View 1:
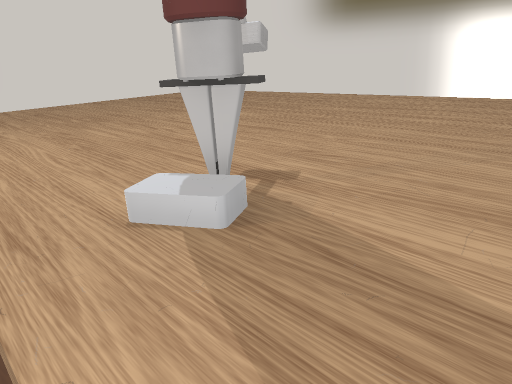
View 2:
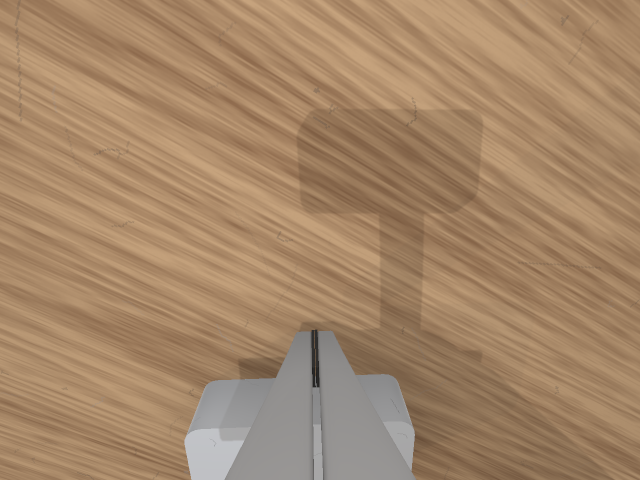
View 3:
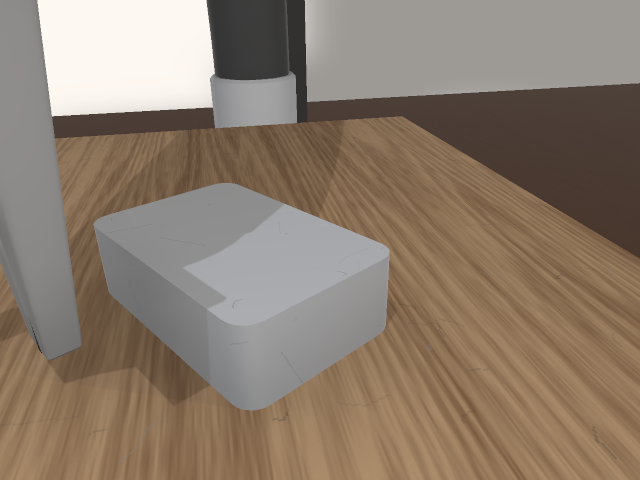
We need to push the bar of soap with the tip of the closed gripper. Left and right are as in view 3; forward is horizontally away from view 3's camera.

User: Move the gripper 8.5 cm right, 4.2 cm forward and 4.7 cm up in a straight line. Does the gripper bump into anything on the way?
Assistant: Yes.
